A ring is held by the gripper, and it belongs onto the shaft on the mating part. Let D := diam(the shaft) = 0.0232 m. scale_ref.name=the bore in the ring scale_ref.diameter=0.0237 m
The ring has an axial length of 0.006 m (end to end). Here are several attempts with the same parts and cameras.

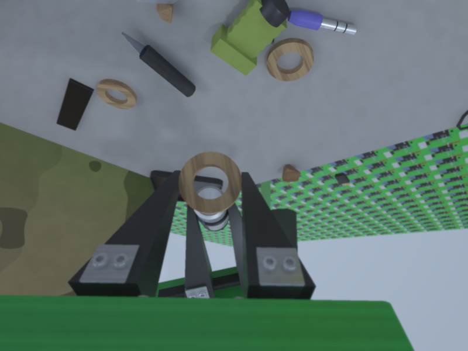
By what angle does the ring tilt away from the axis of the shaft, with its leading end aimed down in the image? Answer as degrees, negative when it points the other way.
-3.3

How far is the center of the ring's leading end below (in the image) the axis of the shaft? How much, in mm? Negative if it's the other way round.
-12
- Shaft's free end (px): (209, 201)
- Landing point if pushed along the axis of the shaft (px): (211, 184)

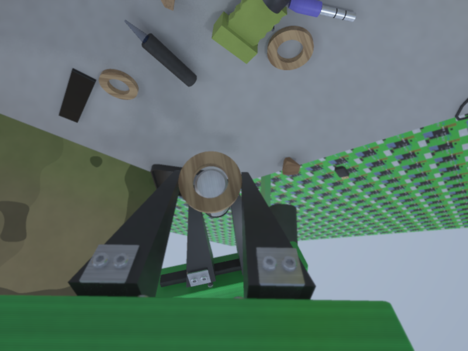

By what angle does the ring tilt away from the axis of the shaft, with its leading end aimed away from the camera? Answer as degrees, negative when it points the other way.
0.0

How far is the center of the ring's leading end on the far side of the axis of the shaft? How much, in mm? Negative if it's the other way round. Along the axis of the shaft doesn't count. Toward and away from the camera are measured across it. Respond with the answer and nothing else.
0
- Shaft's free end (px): (211, 183)
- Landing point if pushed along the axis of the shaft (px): (211, 183)

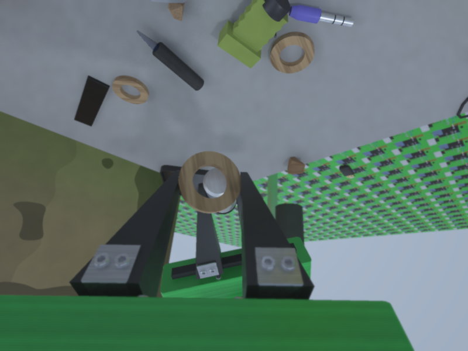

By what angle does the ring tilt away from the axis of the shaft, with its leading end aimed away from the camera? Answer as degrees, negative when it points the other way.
+5.3

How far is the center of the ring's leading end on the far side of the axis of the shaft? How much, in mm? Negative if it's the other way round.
-4
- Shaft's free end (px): (218, 181)
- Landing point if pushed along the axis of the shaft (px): (211, 188)

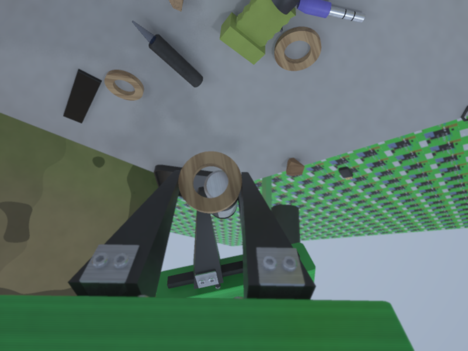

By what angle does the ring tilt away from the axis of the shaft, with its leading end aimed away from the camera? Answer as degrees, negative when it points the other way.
0.0

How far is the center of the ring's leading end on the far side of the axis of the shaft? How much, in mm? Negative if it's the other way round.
+2
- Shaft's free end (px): (220, 185)
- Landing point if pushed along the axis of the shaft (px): (211, 183)

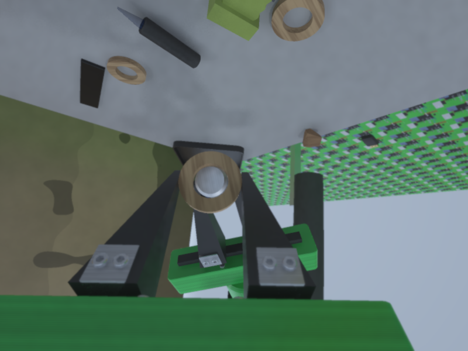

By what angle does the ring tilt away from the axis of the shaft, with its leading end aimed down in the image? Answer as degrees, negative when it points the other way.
+9.1

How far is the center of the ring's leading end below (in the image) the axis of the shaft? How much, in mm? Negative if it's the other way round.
+2
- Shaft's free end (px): (210, 180)
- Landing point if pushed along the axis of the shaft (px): (212, 183)

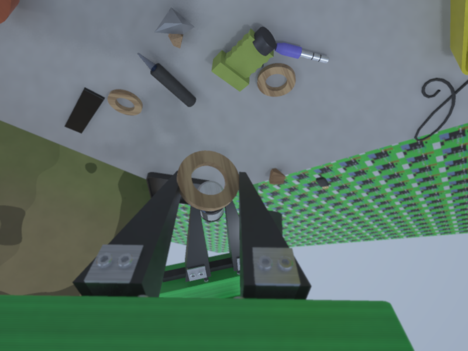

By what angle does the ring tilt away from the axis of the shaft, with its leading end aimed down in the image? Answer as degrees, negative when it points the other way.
+6.3

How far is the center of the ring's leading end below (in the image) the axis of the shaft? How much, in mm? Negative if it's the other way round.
+3
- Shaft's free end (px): (210, 193)
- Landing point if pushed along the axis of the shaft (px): (209, 196)
